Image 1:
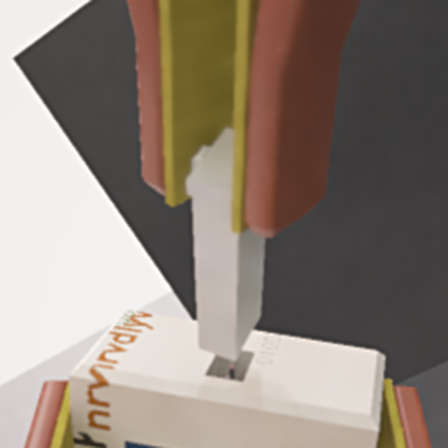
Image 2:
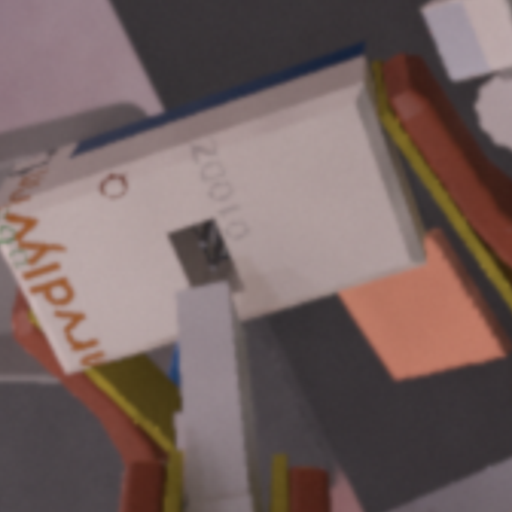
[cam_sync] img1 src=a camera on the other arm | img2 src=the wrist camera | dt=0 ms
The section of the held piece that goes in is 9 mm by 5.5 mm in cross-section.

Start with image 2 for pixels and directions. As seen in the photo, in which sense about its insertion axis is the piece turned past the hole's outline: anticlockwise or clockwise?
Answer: clockwise
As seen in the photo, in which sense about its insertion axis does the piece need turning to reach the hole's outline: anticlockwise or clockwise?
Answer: anticlockwise
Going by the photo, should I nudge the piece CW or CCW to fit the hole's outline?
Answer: Nudge it 9.9° CCW.
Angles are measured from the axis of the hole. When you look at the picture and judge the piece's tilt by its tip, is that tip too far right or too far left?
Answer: The tip is too far left.
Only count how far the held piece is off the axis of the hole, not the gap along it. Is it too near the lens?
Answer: No
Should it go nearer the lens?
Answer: Yes
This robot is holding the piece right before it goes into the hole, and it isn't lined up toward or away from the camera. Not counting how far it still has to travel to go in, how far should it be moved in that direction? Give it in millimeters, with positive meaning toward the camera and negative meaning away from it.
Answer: +2.4 mm
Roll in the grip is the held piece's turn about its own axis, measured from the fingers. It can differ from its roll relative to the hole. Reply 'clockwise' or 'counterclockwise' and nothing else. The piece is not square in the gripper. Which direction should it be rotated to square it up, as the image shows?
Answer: clockwise
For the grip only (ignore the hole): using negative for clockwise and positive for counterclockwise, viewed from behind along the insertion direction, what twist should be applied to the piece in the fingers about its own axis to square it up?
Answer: -13.7°
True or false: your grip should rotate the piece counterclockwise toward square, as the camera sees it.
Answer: False
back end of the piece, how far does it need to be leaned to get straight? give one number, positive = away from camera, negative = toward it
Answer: -17.2°
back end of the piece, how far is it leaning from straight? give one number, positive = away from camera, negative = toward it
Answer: +17.2°
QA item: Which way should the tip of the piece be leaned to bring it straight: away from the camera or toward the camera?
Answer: The tip should be leaned 17.2° away from the camera.
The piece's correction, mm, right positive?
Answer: -1.9 mm
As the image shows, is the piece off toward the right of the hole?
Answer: Yes
